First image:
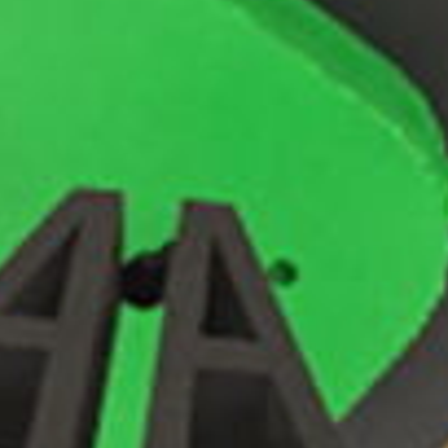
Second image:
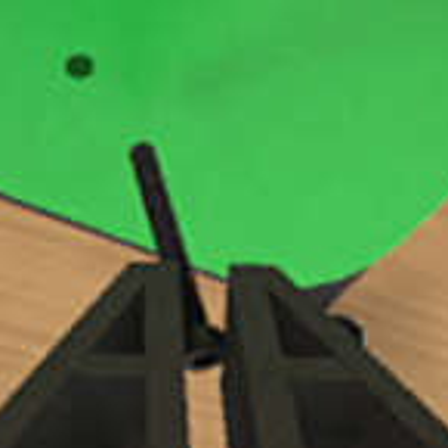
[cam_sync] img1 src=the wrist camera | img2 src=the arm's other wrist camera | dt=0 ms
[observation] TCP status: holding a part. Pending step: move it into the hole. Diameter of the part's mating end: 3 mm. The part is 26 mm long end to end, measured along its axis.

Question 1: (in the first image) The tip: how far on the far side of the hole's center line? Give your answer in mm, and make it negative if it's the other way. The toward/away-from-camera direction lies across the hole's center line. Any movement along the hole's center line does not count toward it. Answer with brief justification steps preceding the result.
The first image: tip at (225, 215), hole at (282, 273)
The second image: tip at (141, 150), hole at (79, 66)
Let g be the gap along the axis, d the offset away from the first image's camera, and s the offset to the right in the first image
s ≈ -7.2 mm
In the first image it looks -4.4 mm out along the axis: 0.4 g + 0.91 d + 0.06 s = -4.4
In the second image it looks 9.0 mm out along the axis: 0.56 g - 0.82 d - 0.12 s = 9.0
Solving: g = 5.0 mm, d = -6.5 mm
=> -6.5
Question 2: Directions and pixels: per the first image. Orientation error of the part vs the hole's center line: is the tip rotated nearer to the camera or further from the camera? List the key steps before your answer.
Tip at (225, 215)
20 mm back along its center line: (163, 266)
If it were straight, that would be at (196, 297)
The difference has a component of 19.7 px nearer to the camera
At about 10.63 px/mm, that's 19.7 / 10.63 = 1.9 mm
Its back end leans asin(1.9 / 20) = 5° that way, so its tip points further from the camera
=> further
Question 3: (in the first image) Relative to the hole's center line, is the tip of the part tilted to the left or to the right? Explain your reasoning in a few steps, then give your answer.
Tip at (225, 215)
20 mm back along its center line: (163, 266)
If it were straight, that would be at (196, 297)
The difference has a component of 39.5 px to the left
At about 11.71 px/mm, that's 39.5 / 11.71 = 3.4 mm
Its back end leans asin(3.4 / 20) = 10° that way, so its tip points to the right
=> right
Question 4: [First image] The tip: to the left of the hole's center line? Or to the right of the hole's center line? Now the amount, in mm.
7.2 mm left
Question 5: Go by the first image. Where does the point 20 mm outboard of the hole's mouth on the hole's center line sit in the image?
(264, 359)
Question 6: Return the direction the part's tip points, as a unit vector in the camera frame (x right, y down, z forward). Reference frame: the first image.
[0.18, -0.27, 0.95]
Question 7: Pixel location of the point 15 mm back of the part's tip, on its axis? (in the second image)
(175, 262)
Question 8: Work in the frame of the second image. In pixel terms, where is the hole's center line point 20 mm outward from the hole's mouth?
(83, 195)
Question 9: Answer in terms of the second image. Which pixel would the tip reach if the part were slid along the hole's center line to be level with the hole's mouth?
(138, 122)
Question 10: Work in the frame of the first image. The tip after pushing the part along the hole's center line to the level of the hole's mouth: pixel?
(231, 198)
